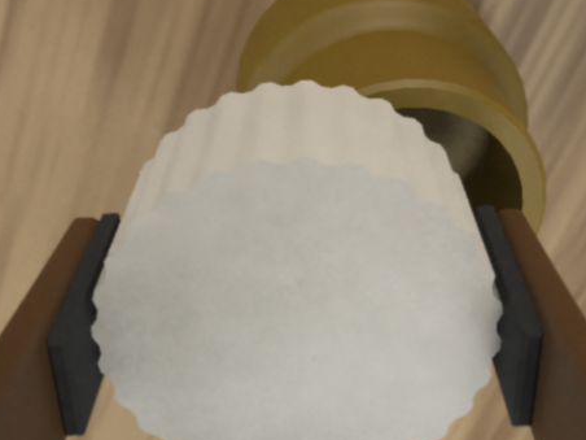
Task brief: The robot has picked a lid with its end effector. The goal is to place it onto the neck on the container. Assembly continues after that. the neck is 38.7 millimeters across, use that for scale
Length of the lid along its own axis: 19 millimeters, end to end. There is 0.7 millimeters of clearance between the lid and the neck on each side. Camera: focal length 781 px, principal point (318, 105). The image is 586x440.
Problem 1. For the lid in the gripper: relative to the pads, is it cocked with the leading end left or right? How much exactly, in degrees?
0°

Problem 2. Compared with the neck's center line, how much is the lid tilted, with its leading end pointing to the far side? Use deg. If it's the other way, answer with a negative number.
2

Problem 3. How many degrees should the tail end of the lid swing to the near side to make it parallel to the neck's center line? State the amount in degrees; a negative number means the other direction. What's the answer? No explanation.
-2

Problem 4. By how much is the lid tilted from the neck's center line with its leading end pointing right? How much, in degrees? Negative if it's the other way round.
3
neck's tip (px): (405, 215)
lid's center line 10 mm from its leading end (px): (298, 284)
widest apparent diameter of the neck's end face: 280 px
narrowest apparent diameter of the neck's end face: 231 px
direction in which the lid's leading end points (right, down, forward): [-0.01, -0.41, 0.91]
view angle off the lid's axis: 34°
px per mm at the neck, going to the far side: 6.3
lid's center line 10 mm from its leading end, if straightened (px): (303, 286)
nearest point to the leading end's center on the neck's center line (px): (408, 225)
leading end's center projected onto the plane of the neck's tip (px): (298, 226)
